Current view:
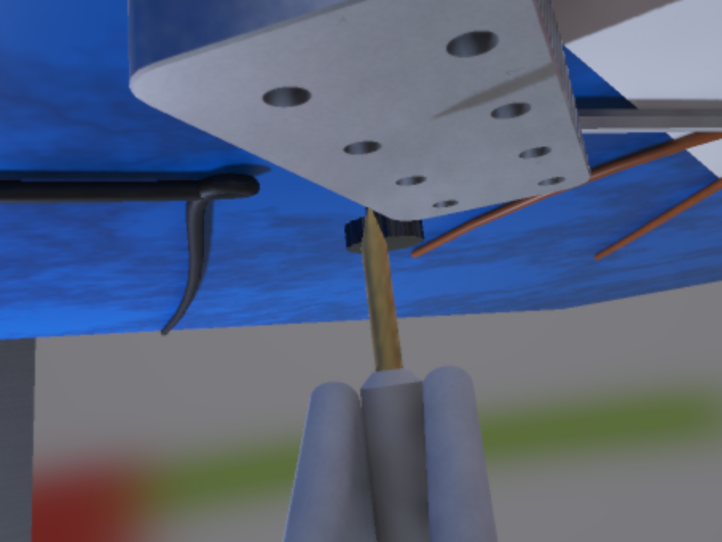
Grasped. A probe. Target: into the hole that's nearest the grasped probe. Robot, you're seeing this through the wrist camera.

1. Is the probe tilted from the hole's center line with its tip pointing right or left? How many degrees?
0°
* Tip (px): (369, 208)
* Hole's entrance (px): (362, 148)
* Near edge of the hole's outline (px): (361, 141)
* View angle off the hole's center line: 71°
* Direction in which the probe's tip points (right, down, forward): [-0.13, -0.95, 0.27]
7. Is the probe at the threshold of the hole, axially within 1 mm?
No
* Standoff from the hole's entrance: 9.9 mm
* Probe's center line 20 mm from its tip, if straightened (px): (386, 344)
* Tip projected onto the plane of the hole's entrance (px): (361, 146)
